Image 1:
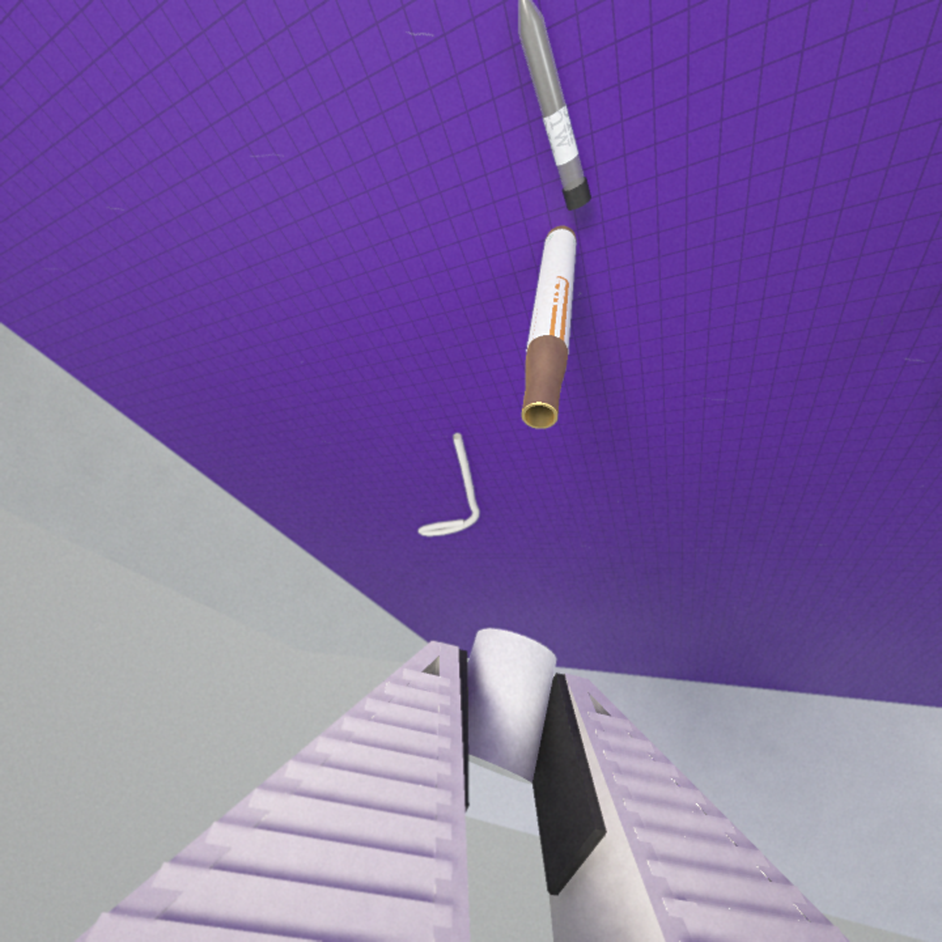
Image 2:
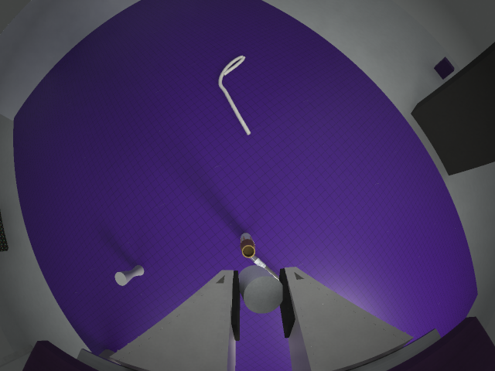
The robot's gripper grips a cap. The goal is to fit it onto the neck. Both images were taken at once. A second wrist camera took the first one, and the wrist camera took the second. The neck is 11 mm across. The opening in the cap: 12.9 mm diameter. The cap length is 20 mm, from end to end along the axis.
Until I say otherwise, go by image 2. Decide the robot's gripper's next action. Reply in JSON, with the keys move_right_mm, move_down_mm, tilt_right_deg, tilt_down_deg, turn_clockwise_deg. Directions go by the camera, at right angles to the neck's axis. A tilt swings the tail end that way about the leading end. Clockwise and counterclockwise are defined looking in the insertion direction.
{"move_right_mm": -0.3, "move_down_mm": -3.2, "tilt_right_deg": -8, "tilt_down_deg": 1, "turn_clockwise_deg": 0}
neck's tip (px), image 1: [539, 416]
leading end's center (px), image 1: [516, 646]
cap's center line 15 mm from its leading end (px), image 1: [494, 730]
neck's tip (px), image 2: [248, 251]
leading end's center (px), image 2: [253, 280]
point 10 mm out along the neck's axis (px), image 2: [248, 253]
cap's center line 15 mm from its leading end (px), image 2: [261, 291]
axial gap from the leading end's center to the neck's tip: 67.3 mm
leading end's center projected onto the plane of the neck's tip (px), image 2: [248, 255]
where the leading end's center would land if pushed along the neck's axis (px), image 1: [543, 409]
